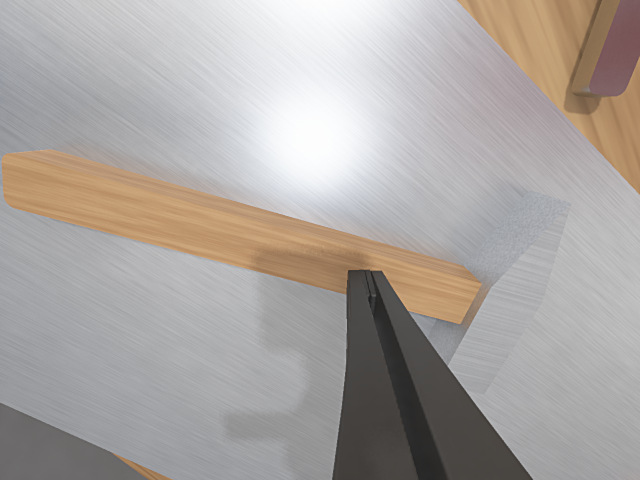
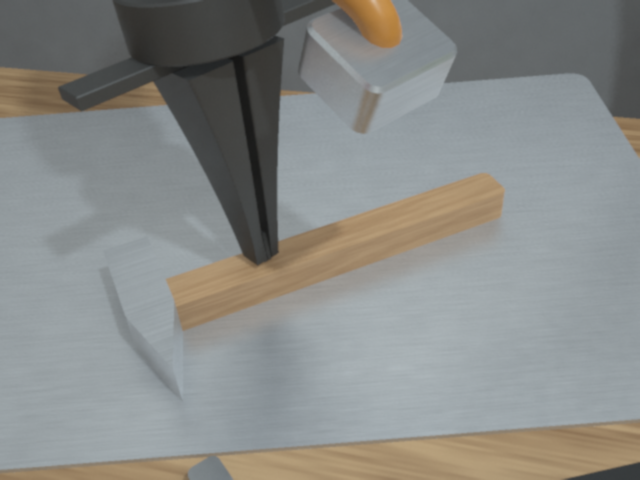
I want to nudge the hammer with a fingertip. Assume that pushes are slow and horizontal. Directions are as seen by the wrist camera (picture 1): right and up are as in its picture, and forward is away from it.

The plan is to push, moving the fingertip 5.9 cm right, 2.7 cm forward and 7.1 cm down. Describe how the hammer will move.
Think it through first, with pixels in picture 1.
The push goes from [363, 280] to [473, 416].
In picture 1, it goes mostly down.
The center of mass is at [459, 301]. Projected to the push's height, it's at [467, 311].
The push's line passes left of the center of mass.
Pushing down, left of the center of mass, turns it counterclockwise.
Answer: It slides, and turns counterclockwise by about 20° (seen from above).
